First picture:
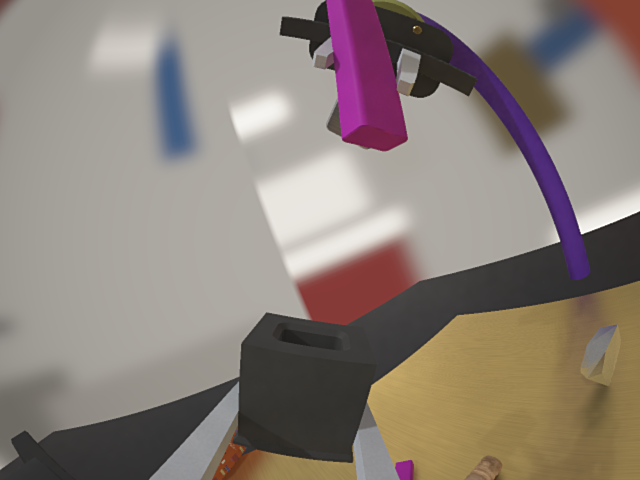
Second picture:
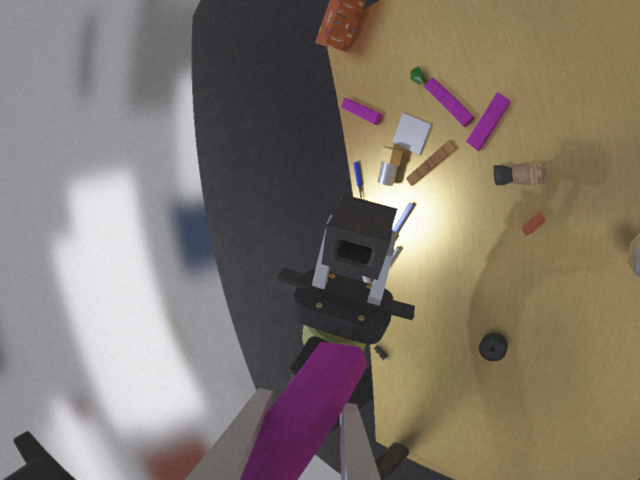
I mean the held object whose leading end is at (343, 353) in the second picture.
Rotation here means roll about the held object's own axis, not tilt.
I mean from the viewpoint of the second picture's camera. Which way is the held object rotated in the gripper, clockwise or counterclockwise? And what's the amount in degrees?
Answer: counterclockwise, 28°
